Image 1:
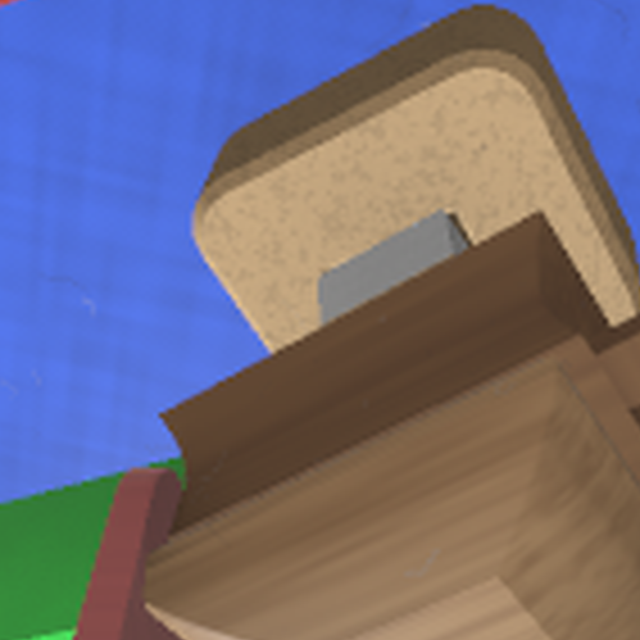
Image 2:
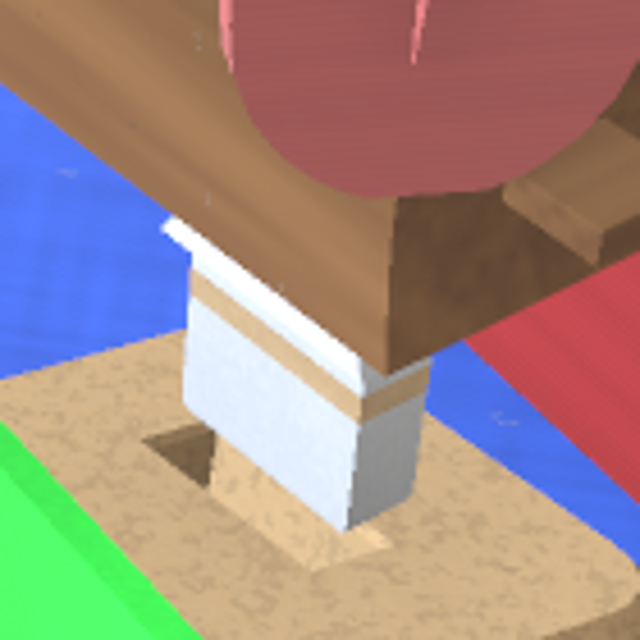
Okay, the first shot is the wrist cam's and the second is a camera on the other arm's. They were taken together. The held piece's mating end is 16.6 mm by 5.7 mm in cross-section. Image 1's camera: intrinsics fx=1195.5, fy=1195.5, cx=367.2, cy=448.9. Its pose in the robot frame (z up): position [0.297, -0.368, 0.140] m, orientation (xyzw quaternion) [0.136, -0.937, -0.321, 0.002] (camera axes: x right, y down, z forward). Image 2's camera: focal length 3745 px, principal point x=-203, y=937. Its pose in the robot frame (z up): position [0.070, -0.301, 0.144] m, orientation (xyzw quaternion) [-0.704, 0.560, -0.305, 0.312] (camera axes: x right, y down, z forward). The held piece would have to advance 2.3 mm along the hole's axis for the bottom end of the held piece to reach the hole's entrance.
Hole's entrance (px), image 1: x=401, y=263
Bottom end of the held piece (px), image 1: x=391, y=259
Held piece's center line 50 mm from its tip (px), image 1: x=438, y=599
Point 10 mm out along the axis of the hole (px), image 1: x=395, y=307
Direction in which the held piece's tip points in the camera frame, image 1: [-0.06, -0.68, 0.73]
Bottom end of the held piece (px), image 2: x=294, y=454
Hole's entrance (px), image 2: x=265, y=491
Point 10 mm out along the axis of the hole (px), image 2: x=289, y=358
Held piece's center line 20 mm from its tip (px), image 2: x=320, y=204
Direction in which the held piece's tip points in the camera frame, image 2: [0.02, 0.68, 0.73]
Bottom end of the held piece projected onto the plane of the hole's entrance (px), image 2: x=288, y=484
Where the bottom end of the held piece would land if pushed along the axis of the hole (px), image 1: x=393, y=249
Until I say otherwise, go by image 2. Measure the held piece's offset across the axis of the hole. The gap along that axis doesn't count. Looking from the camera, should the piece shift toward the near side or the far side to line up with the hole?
Near side
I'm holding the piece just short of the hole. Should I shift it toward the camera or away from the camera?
I should shift it toward the camera.
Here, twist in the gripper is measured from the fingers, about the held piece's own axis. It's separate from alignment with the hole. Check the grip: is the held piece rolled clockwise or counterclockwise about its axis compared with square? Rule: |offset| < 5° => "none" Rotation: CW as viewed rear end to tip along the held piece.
Counterclockwise
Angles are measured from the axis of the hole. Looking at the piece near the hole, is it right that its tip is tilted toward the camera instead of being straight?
No
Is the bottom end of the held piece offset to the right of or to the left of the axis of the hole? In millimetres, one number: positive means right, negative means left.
1.5
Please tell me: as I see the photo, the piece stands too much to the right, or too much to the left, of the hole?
Too much to the right
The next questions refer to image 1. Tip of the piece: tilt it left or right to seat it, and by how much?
Right by 9°
